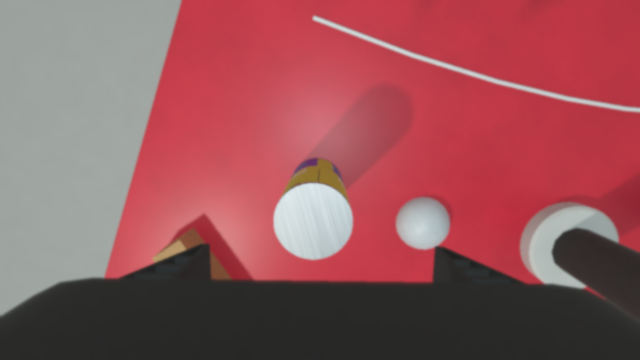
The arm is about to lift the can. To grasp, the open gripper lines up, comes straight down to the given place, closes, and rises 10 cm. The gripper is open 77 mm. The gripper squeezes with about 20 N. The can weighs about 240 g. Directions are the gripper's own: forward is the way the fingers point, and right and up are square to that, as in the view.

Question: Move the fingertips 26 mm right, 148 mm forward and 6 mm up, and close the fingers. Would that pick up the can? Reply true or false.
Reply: false

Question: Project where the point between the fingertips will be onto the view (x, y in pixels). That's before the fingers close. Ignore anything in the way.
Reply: (357, 175)

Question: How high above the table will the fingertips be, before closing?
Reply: 100 mm

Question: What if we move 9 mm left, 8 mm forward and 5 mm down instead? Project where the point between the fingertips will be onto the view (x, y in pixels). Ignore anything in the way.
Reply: (297, 268)

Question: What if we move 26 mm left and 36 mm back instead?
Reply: (217, 323)
